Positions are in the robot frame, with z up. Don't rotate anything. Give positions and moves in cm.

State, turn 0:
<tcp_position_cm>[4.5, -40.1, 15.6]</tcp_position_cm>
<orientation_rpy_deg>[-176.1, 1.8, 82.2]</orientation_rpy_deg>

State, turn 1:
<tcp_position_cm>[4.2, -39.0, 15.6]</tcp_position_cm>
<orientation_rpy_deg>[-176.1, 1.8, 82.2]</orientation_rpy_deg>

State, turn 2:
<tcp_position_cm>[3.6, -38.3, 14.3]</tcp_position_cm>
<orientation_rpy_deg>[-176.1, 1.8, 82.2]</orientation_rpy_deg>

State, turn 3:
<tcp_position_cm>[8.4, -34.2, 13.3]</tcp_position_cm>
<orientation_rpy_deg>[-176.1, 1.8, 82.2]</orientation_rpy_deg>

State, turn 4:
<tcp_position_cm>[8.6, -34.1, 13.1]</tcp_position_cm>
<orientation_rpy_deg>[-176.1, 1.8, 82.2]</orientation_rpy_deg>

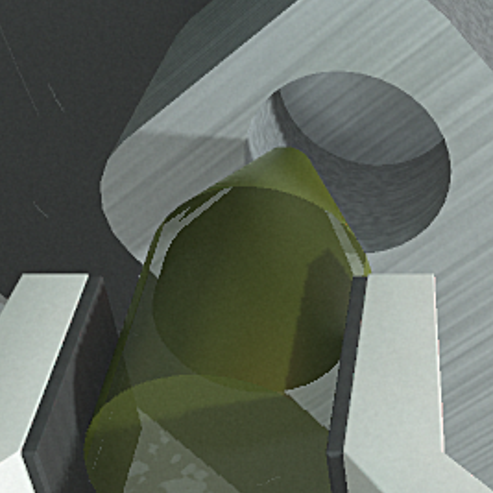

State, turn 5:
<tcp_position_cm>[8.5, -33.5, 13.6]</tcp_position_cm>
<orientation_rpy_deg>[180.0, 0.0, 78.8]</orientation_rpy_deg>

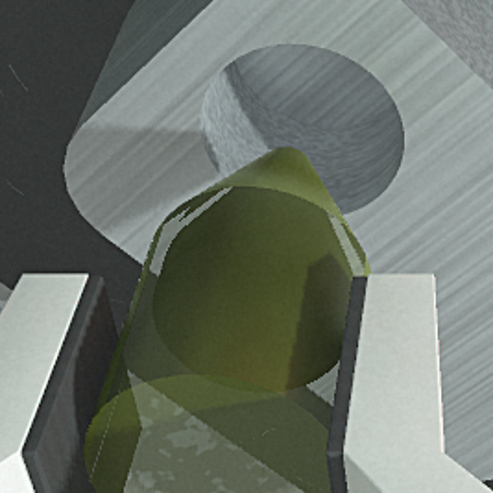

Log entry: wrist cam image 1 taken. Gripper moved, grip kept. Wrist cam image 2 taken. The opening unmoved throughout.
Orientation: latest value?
[180.0, 0.0, 78.8]
